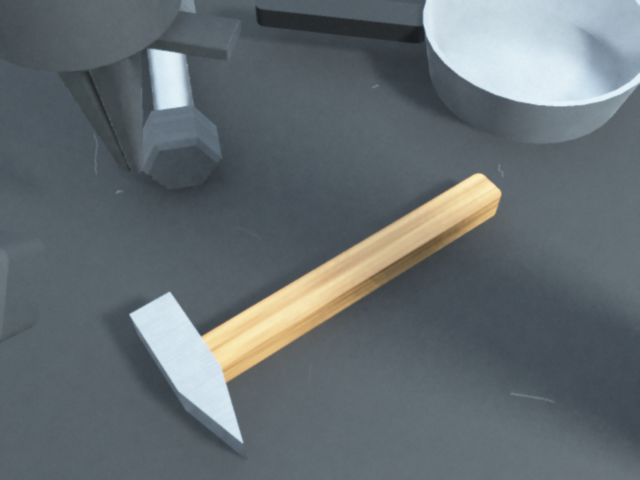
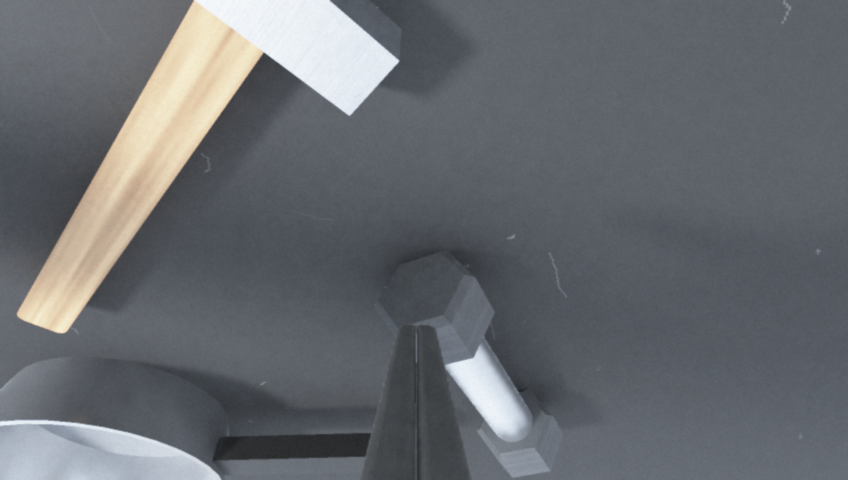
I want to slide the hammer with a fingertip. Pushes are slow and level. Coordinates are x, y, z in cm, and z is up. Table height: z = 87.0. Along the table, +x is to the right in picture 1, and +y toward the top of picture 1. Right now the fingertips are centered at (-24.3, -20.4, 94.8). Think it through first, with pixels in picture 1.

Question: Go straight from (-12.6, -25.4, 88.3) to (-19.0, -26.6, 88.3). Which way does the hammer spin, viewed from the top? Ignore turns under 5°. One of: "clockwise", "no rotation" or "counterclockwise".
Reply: Center of mass: (210, 353)
Path: (375, 326) to (247, 346)
The line of the push goes through the center of mass.
The fingertip meets that side 65° from head-on, so it slides along it, and the force ends up right of the center of mass.
That turns it counterclockwise.
Answer: counterclockwise
